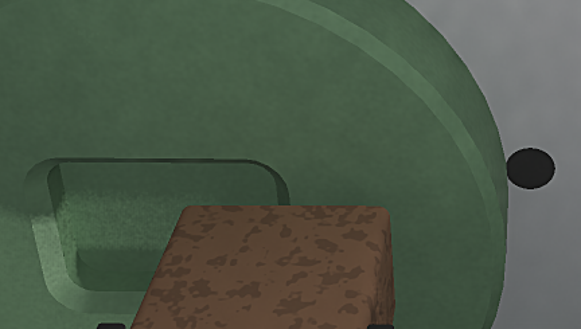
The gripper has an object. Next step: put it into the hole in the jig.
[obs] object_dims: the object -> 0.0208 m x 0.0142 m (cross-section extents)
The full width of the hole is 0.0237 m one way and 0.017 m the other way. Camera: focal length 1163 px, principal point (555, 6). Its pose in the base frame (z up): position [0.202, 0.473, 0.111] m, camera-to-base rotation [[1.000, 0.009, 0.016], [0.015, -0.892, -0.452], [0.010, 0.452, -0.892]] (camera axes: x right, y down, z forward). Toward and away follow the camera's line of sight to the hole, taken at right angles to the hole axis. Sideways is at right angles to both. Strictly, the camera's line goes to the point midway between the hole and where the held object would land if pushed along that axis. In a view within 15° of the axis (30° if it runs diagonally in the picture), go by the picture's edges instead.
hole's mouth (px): (164, 239)
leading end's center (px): (291, 260)
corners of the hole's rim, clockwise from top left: (36, 171), (270, 173), (285, 302), (65, 301)
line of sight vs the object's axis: 41°
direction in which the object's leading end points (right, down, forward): [-0.01, -0.45, 0.89]
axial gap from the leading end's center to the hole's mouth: 3.3 mm
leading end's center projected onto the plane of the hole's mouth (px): (297, 239)
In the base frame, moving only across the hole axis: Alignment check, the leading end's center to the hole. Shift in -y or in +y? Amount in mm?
0.0 mm
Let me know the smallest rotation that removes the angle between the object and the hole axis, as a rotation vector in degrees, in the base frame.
[0, 0, 0]
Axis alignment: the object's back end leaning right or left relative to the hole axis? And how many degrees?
0°
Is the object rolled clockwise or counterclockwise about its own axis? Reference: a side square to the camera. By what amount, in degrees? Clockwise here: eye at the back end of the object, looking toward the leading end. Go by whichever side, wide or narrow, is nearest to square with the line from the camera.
17° counterclockwise
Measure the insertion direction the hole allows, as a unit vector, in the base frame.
[0.00, 0.00, -1.00]
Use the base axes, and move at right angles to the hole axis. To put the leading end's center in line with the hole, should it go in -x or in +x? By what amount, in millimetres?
13.9 mm -x
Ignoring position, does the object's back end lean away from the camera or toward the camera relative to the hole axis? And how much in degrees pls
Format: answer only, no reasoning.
0°
